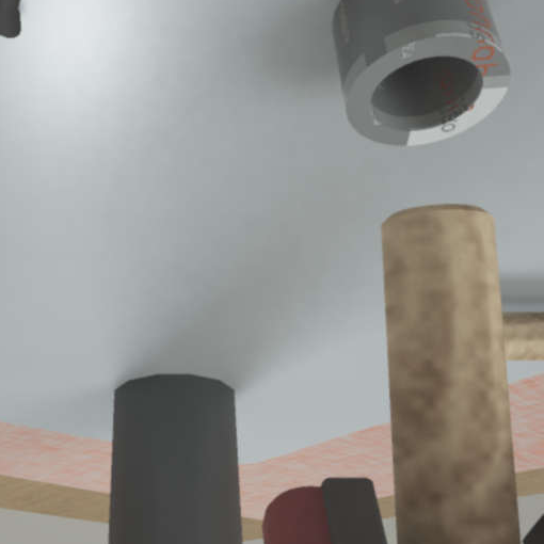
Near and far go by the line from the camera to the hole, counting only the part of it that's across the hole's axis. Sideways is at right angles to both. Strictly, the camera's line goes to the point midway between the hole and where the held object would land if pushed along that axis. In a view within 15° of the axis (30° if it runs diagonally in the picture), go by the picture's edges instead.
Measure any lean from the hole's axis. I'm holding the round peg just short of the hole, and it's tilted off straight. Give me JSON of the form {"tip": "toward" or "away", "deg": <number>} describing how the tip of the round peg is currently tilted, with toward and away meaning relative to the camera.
{"tip": "toward", "deg": 17}
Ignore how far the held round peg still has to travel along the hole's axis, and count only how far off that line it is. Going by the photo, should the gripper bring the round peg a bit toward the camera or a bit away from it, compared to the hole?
A bit away from the camera, 5.3 mm.
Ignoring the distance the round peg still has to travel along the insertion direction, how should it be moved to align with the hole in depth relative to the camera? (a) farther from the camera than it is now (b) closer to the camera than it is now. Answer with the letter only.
a
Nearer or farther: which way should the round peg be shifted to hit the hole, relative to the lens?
Farther
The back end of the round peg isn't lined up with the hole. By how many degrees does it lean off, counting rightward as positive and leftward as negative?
-9°
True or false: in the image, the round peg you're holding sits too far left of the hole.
True
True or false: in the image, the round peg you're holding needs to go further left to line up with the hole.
False
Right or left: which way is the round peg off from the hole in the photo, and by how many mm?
Left, 2.9 mm
